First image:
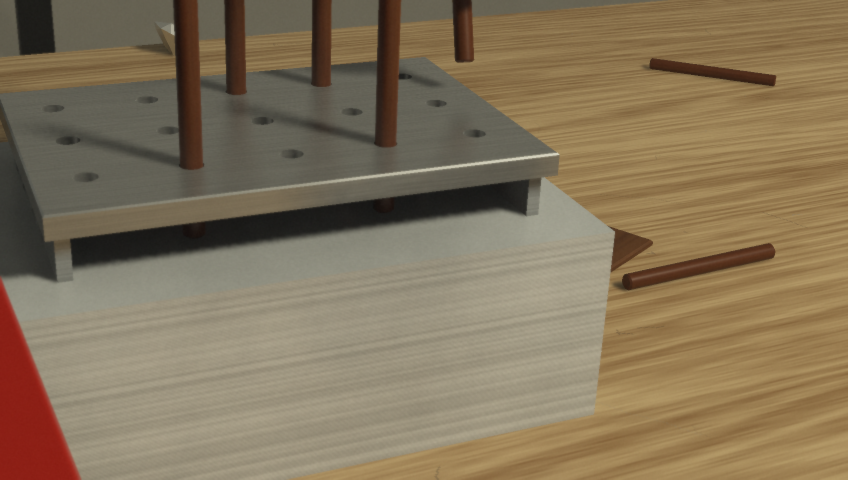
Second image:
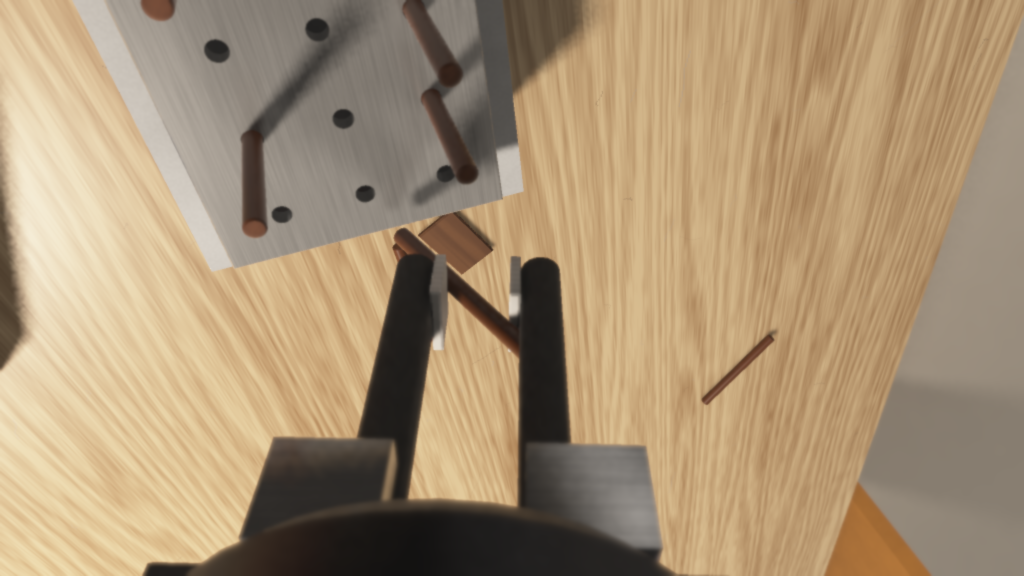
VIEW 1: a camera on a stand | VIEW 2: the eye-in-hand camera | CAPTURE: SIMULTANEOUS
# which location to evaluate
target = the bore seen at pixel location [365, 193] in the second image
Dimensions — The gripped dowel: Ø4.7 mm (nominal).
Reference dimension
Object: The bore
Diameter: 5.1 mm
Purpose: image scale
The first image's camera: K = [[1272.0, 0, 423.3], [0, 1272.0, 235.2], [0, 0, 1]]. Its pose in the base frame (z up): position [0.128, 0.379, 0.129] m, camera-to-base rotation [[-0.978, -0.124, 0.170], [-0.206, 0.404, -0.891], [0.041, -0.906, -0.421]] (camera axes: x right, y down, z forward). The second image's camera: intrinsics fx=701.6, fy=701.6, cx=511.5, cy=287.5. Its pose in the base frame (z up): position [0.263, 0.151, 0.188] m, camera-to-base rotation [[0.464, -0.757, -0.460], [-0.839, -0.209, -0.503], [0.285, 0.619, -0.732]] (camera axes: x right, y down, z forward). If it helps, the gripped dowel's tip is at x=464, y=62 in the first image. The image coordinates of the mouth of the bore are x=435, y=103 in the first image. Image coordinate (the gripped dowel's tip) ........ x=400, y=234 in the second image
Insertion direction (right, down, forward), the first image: [-0.04, 0.91, 0.42]
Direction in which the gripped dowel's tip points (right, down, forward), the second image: [-0.61, -0.53, 0.59]
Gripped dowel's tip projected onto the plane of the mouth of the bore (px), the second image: x=395, y=218
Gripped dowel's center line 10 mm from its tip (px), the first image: x=462, y=20
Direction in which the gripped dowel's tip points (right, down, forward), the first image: [0.05, 1.00, 0.07]
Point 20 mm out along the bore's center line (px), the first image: x=439, y=20
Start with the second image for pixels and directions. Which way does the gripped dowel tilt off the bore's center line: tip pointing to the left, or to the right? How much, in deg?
21 degrees left
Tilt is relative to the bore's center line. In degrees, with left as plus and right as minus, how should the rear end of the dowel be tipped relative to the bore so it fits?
+21°
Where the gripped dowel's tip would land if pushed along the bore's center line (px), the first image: x=462, y=91
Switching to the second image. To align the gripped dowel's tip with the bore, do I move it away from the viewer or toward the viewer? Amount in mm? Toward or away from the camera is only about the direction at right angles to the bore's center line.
9.8 mm toward
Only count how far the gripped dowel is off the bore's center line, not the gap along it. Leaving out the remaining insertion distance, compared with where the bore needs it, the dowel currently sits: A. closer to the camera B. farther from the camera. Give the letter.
B
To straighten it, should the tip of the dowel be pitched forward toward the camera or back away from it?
The tip should be pitched back away from the camera.
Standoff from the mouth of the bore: 7.5 mm
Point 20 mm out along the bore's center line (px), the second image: x=376, y=238
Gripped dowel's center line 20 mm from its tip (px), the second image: x=443, y=274
